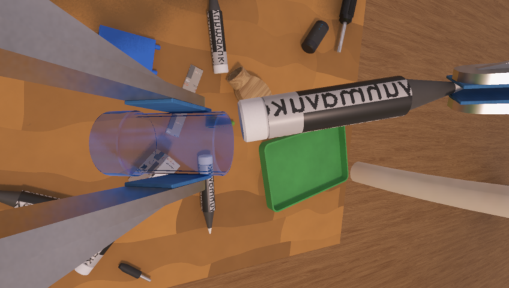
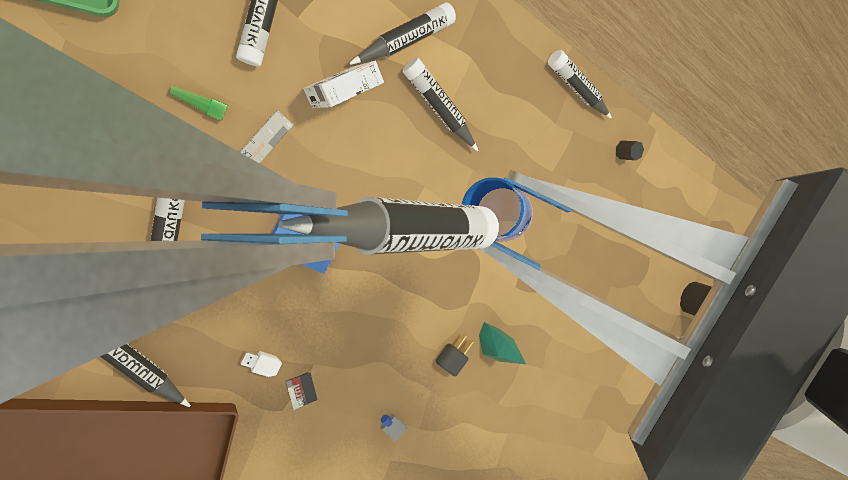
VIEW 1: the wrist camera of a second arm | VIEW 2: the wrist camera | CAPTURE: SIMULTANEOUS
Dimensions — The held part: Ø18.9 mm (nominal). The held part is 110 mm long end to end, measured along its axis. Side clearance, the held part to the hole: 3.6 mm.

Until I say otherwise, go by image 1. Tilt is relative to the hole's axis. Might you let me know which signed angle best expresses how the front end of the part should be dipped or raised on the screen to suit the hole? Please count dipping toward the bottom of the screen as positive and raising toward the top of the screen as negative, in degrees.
-9°
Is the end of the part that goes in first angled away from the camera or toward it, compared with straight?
toward
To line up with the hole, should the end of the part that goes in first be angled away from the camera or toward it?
away
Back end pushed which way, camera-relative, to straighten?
Toward the camera.
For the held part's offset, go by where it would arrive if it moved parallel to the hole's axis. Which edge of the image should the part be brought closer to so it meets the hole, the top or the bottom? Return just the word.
bottom
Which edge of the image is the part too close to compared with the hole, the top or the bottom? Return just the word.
top
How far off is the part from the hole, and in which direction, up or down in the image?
9.7 mm up
